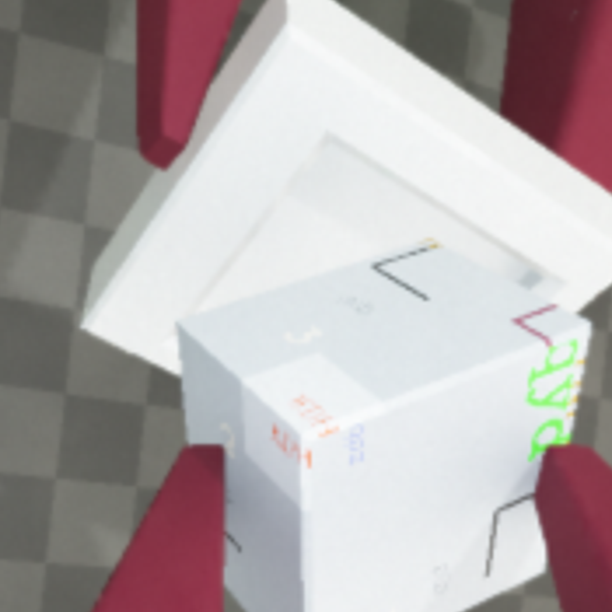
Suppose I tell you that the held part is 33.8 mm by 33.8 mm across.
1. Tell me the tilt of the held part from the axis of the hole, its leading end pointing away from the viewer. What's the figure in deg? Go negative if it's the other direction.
8
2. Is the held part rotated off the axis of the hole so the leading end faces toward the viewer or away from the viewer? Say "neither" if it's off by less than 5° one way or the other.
Away
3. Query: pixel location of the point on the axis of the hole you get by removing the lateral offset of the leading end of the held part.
(365, 426)
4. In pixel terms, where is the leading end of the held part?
(307, 399)
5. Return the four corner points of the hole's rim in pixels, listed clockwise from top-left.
(330, 150), (547, 286), (374, 439), (178, 341)
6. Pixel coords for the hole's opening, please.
(355, 315)
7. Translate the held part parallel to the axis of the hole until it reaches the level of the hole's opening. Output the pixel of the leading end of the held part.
(304, 288)
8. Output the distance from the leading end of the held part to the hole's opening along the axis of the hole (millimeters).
22.2 mm
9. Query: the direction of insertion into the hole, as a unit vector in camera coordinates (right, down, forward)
[0.05, -0.74, 0.67]
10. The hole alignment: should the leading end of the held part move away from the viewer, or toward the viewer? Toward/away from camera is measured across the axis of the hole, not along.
Away
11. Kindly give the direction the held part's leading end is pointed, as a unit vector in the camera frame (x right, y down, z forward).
[-0.47, -0.51, 0.73]
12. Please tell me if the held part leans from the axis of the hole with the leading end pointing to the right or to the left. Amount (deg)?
Left, 32°
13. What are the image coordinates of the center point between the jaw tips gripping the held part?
(380, 467)
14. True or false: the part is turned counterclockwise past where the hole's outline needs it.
True
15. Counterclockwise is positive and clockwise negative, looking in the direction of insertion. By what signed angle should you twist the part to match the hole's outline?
-34°
